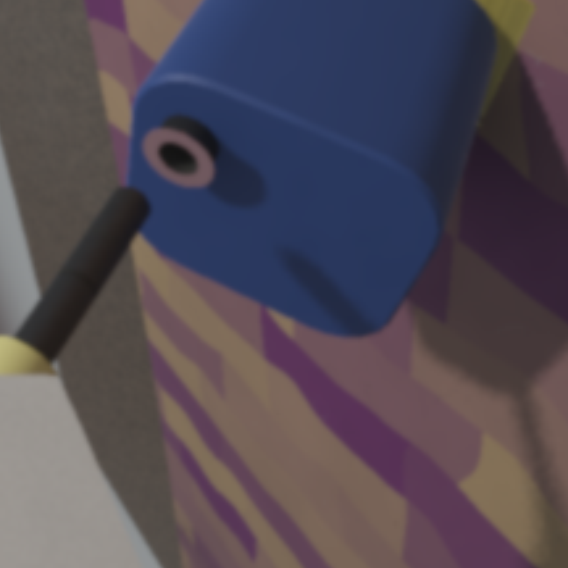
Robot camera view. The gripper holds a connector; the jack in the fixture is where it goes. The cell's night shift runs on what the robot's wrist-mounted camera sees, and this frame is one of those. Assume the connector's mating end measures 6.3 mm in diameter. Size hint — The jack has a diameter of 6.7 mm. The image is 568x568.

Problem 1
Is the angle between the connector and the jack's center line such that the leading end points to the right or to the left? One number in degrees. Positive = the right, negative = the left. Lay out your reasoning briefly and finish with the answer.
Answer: Leading end at (135,197)
30 mm back along its center line: (25,360)
If it were straight, that would be at (24,360)
The difference has a component of 1.3 px to the right
At about 7.73 px/mm, that's 1.3 / 7.73 = 0.2 mm
Its tail end leans asin(0.2 / 30) = 0° that way
Answer: 0
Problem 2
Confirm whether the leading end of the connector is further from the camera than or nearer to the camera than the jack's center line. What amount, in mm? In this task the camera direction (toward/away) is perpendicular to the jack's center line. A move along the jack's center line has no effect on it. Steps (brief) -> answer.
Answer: Leading end at (135,197), jack at (178,158)
Gap along the axis ≈ 8.6 mm
Pushed straight in, it lands at (161,157)
Its miss has a component of 8.1 px further from the camera
Scale that way ≈ 3.96 px/mm
Offset = 8.1 / 3.96 = 2.0 mm
Answer: further, 2.0 mm
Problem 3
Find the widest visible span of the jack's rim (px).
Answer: 45 px
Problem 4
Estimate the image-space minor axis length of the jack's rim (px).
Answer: 27 px
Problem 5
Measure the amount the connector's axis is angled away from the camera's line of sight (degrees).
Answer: 57°
